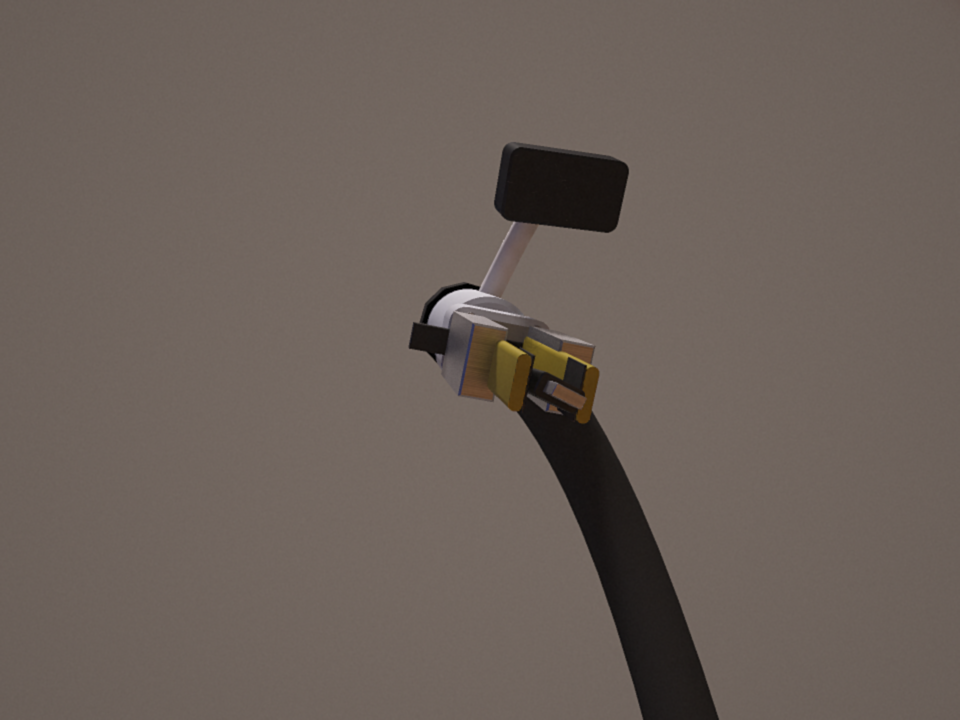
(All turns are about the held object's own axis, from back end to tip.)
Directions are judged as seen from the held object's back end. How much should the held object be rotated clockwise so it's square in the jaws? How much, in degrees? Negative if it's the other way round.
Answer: 16
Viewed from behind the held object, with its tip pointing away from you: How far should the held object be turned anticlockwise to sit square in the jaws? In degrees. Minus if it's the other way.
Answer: -16
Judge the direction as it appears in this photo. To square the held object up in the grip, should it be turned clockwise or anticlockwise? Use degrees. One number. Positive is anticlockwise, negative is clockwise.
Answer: 16
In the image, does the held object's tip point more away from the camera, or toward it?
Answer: toward
